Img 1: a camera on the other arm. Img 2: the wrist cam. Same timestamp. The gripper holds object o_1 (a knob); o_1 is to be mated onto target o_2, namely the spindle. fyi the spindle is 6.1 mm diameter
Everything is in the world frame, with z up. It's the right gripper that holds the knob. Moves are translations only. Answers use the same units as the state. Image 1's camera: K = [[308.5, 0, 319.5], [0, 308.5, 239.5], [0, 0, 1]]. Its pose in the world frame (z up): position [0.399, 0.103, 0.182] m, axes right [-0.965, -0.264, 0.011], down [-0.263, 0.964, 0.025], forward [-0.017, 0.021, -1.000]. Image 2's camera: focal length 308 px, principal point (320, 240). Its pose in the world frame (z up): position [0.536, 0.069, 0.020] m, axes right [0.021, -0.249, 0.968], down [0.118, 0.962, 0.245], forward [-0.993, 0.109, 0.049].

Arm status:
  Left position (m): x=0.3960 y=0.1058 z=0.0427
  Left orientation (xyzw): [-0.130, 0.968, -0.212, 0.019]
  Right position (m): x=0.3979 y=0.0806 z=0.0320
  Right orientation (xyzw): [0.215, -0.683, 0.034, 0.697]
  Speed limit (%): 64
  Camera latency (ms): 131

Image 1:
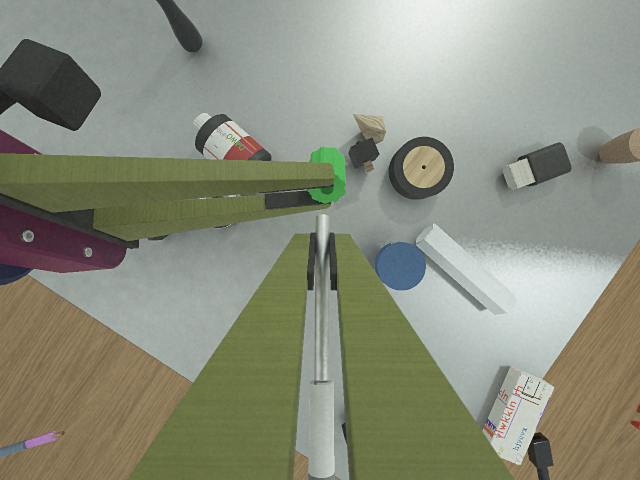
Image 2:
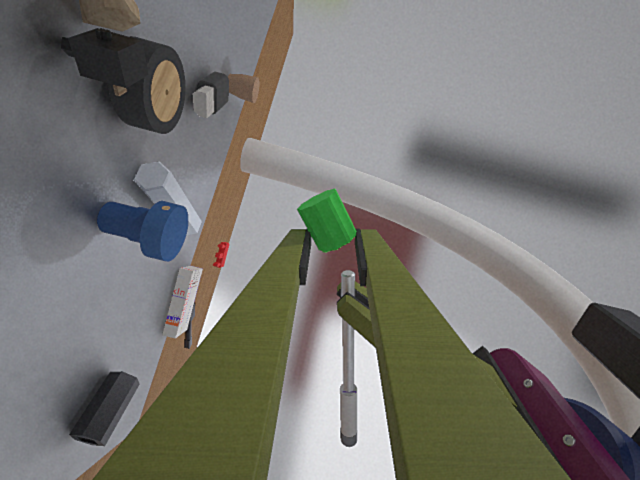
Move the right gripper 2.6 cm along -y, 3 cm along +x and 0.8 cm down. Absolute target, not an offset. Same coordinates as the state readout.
x=0.4279 y=0.0546 z=0.0240
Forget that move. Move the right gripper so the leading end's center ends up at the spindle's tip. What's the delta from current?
x=-0.0012 y=0.0130 z=0.0082
